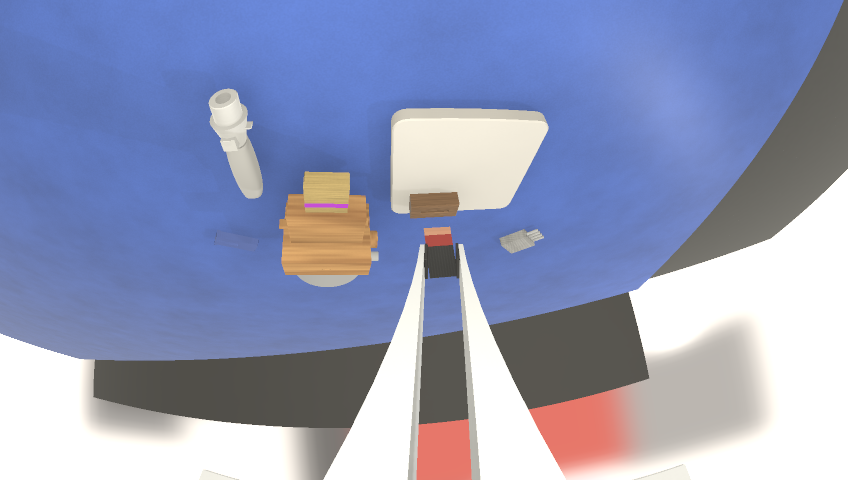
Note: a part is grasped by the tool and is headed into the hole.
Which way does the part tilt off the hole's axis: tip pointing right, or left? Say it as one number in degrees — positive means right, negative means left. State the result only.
0
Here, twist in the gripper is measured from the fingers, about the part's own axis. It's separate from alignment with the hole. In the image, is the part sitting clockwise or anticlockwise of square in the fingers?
clockwise
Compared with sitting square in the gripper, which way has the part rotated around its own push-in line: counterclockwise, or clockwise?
It has rotated clockwise, by 8 degrees.
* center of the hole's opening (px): (434, 211)
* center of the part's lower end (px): (436, 227)
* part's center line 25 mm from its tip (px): (443, 275)
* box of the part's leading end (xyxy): [423, 226, 450, 228]
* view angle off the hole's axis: 60°
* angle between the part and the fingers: 35°
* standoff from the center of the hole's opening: 9.2 mm
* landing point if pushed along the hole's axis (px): (434, 211)
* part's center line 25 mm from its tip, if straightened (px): (443, 275)
